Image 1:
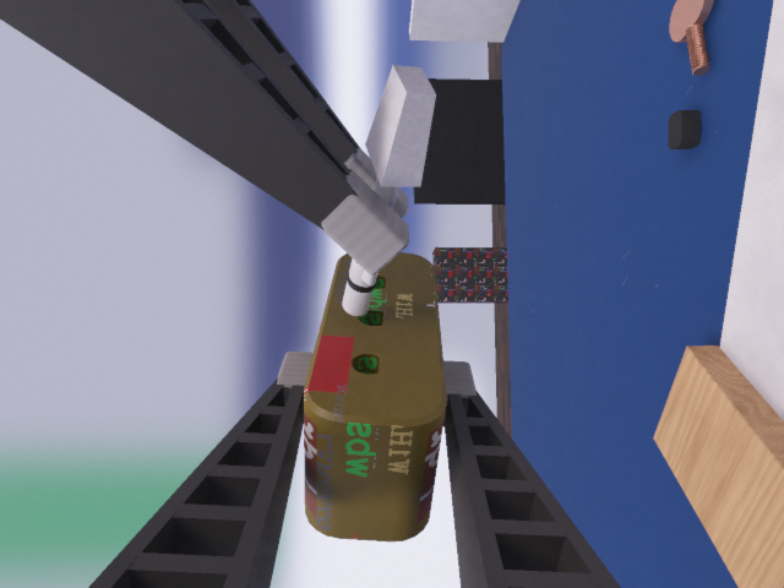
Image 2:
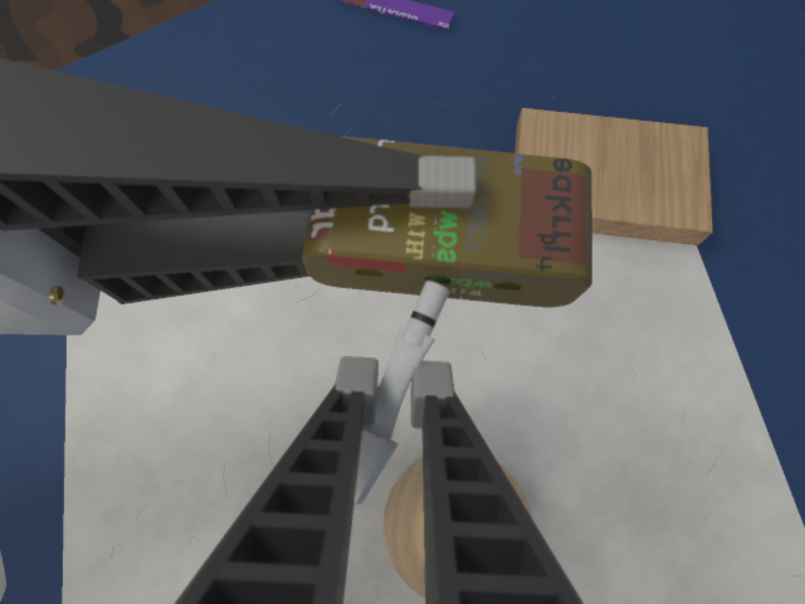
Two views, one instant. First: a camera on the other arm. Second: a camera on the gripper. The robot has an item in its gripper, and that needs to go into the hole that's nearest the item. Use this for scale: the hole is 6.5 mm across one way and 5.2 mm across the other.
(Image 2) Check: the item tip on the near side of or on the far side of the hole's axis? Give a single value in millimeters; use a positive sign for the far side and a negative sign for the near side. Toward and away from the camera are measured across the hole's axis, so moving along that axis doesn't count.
-4

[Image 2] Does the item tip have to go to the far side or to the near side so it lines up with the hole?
Far side

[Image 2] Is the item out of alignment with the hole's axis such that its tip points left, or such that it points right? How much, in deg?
Right, 19 degrees

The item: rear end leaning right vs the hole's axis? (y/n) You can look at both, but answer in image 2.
No

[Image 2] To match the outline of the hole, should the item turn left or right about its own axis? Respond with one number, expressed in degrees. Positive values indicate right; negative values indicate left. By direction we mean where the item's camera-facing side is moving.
19

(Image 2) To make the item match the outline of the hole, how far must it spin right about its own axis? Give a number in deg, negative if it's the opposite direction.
19

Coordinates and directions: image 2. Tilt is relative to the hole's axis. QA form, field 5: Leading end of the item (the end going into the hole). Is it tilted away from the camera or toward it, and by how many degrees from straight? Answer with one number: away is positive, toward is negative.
-8°

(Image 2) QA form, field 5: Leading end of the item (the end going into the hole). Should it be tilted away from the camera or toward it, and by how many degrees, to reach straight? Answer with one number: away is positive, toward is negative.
8°
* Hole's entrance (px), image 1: (373, 317)
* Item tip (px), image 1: (356, 305)
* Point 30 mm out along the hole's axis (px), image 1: (382, 180)
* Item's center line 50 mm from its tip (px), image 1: (412, 86)
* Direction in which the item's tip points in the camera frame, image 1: [-0.22, 0.65, 0.73]
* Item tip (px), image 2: (438, 286)
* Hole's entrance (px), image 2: (438, 280)
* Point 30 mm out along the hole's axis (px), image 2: (428, 407)
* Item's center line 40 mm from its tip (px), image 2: (365, 448)
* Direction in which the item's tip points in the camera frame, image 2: [0.41, -0.91, 0.12]
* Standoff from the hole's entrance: 3 mm
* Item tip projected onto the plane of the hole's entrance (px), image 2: (438, 275)
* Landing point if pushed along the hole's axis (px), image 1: (355, 316)

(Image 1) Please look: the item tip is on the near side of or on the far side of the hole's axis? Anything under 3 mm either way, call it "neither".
neither

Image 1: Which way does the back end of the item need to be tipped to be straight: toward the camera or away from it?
The back end needs to be tipped away from the camera.
